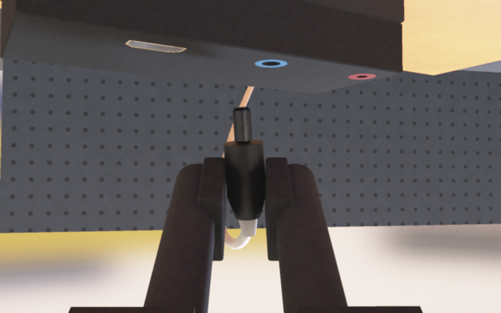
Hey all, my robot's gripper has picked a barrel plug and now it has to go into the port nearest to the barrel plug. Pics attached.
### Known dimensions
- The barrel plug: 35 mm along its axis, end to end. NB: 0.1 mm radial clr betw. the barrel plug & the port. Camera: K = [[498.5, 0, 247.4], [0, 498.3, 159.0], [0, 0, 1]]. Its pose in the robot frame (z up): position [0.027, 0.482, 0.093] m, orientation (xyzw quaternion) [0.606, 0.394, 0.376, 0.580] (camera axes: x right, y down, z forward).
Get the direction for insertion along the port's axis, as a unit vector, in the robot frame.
[0.00, 0.00, -1.00]
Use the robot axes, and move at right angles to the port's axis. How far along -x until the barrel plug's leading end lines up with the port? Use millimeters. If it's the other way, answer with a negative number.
-0.7
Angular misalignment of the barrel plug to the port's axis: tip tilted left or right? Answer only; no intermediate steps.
left
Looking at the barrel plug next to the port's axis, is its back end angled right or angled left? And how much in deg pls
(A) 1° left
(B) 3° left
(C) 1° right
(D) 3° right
D
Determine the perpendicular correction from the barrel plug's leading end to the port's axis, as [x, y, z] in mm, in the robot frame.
[0.7, 9.5, 0.0]
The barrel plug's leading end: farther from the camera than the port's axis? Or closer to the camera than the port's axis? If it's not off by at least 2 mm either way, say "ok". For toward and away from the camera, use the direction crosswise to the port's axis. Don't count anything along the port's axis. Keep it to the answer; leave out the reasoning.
farther
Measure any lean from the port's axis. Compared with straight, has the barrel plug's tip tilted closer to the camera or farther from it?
Closer to the camera.
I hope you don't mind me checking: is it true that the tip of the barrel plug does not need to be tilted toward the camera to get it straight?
Yes
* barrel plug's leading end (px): (241, 107)
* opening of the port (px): (271, 63)
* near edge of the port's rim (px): (271, 61)
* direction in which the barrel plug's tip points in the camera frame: [-0.06, -0.98, -0.18]
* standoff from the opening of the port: 12.7 mm
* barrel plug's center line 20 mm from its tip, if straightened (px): (241, 172)
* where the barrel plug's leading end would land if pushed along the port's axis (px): (241, 65)
